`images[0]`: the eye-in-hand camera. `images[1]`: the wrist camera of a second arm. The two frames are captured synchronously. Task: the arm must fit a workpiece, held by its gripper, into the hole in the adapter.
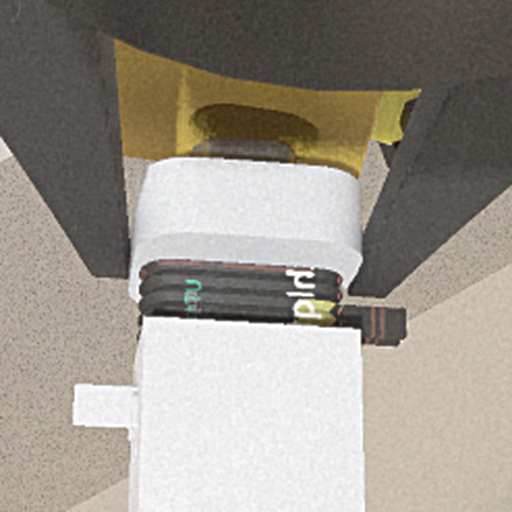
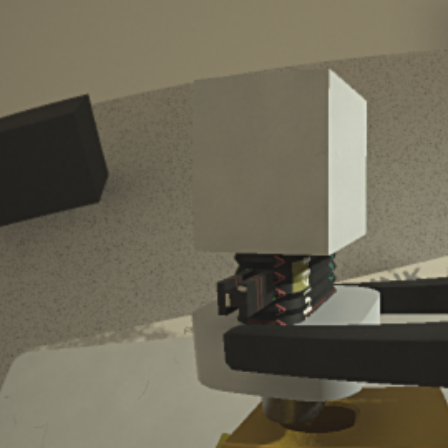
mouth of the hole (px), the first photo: (255, 132)
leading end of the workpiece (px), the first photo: (241, 155)
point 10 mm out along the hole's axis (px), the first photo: (244, 191)
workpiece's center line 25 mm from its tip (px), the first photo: (240, 302)
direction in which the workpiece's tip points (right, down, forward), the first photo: [0.02, -0.97, 0.25]
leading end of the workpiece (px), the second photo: (296, 405)
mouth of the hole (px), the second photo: (320, 415)
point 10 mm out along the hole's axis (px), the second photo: (318, 366)
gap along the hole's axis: 1.5 mm
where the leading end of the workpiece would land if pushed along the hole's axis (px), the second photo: (296, 412)
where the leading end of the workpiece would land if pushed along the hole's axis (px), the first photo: (243, 147)
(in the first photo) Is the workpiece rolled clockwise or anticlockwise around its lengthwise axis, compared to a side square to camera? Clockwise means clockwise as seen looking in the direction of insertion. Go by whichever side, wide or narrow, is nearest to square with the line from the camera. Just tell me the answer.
clockwise
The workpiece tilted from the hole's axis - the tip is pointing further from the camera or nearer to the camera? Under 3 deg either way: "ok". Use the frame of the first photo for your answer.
ok
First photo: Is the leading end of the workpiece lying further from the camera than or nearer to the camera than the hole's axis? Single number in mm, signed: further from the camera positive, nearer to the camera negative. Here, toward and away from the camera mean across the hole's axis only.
5.1
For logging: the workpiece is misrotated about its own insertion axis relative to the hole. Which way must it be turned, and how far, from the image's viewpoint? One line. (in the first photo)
counterclockwise 8.2 degrees
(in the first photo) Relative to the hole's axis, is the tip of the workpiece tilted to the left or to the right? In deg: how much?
9.3 deg left
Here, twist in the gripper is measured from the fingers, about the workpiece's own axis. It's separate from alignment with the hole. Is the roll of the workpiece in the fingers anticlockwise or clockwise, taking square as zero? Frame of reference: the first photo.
clockwise
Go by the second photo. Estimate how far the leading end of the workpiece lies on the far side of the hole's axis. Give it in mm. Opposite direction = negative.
2.5
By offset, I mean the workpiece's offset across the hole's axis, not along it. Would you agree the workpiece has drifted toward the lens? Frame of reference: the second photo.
No
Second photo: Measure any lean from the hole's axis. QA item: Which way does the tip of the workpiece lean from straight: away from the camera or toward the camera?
The tip leans 9.5° away from the camera.
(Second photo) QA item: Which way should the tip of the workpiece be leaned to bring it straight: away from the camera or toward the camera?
The tip should be leaned 9.5° toward the camera.
